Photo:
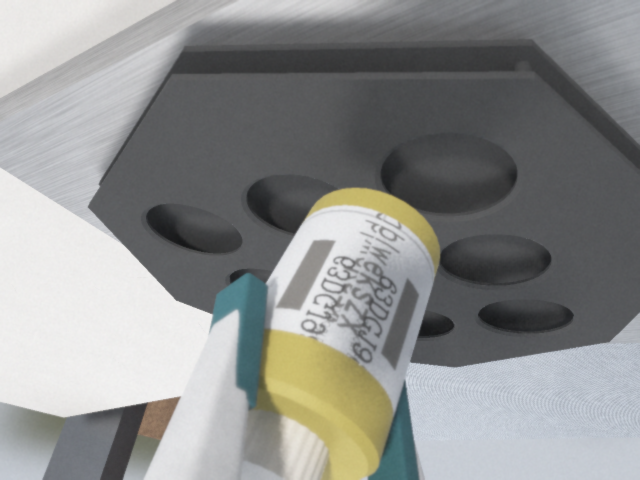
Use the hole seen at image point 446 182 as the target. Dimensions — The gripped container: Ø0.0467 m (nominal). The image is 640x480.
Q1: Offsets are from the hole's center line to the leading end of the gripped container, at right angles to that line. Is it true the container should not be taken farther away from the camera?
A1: No
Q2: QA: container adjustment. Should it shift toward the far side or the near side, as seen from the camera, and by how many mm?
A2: Far side, 3.0 mm
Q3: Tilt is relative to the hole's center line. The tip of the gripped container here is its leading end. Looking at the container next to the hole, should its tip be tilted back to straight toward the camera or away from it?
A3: Its tip should be tilted back toward the camera.
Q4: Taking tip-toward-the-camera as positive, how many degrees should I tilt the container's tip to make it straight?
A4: 15 degrees
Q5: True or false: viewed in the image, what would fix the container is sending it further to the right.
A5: True
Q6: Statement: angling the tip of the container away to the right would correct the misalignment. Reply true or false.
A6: false
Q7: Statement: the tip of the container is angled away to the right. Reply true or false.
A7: true
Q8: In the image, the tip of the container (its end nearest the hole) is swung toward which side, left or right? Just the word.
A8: right
